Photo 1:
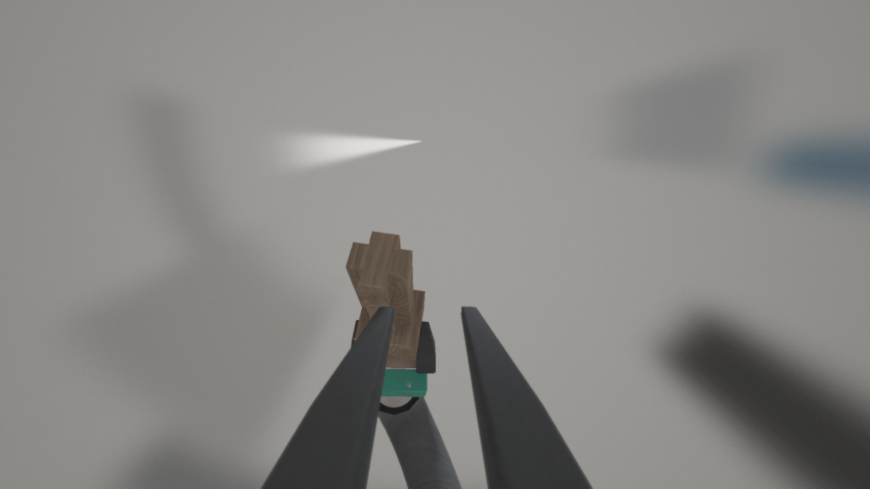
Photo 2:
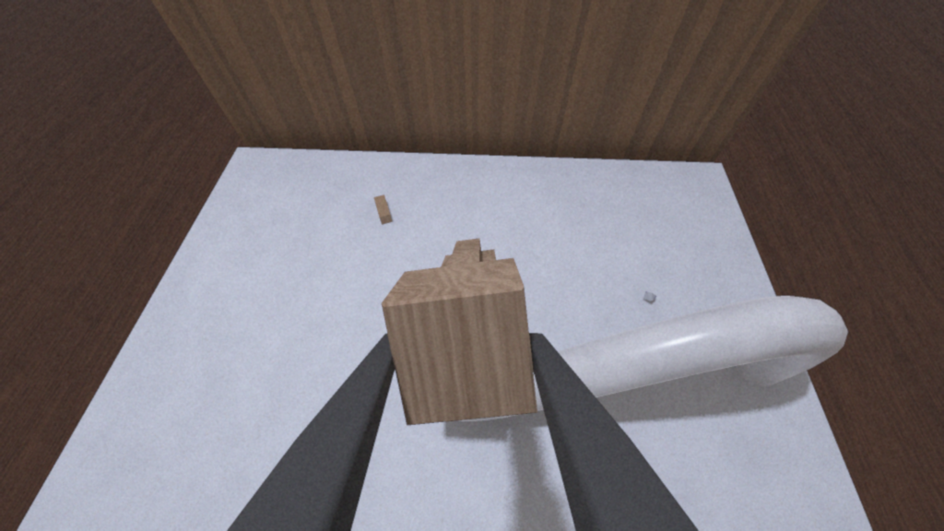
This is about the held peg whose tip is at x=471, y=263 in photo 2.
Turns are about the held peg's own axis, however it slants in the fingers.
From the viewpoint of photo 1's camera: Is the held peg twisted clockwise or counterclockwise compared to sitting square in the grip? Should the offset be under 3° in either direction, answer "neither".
clockwise
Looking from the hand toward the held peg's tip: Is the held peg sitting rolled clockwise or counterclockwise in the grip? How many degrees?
counterclockwise, 8°
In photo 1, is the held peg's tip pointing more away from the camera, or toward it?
toward
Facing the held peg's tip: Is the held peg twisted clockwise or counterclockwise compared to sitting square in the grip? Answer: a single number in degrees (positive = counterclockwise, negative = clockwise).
-8
